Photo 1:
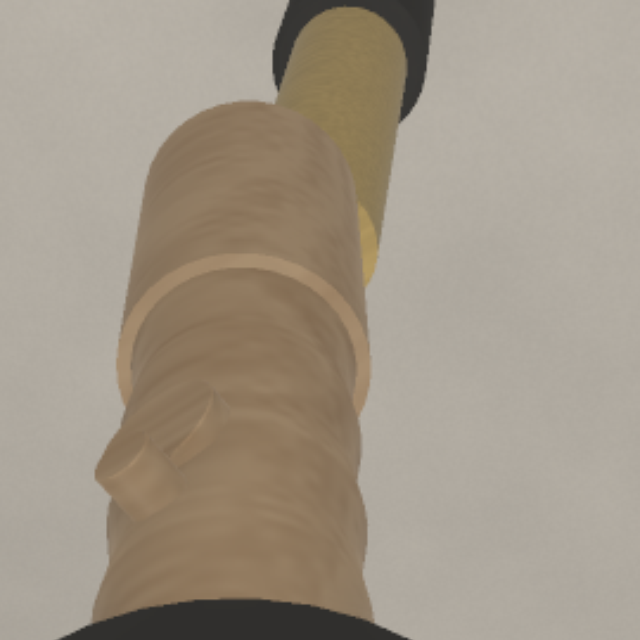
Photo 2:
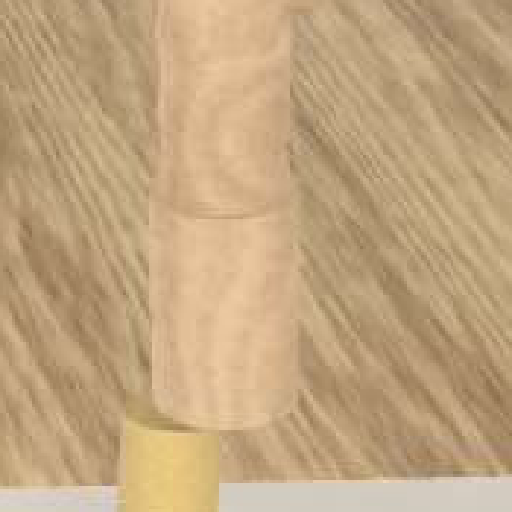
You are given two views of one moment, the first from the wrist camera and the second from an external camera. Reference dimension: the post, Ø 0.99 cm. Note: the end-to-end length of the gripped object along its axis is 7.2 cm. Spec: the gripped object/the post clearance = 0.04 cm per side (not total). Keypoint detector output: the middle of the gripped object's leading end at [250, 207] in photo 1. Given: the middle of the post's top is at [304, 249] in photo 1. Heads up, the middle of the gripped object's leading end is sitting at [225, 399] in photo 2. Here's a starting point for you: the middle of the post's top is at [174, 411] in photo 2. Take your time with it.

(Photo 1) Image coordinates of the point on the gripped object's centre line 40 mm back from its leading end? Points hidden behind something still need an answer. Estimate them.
[235, 568]

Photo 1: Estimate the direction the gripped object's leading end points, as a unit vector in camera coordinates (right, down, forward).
[0.00, -0.66, 0.75]

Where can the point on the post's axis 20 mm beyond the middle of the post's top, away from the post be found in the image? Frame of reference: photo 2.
[189, 214]

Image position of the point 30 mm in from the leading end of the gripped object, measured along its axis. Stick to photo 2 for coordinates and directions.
[224, 107]

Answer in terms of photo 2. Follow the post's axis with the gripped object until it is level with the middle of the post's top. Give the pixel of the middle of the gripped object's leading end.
[224, 413]

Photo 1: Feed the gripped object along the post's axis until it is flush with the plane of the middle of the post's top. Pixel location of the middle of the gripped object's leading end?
[253, 197]

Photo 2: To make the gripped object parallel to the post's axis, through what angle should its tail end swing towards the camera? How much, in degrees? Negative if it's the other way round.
-5

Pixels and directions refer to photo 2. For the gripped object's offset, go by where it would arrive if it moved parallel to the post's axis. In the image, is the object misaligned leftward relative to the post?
No

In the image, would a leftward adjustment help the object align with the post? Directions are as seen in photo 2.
Yes

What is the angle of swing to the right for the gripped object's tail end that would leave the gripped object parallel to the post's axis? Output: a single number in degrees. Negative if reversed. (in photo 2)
4

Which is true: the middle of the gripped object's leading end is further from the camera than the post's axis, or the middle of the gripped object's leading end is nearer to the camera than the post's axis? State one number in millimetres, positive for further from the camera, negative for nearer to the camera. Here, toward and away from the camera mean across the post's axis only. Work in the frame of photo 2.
0

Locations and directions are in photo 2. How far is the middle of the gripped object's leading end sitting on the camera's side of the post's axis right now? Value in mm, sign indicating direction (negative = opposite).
0

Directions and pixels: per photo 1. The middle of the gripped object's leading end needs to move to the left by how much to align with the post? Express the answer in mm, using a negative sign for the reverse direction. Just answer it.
-4

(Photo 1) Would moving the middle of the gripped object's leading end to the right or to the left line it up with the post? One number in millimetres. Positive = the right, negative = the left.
4
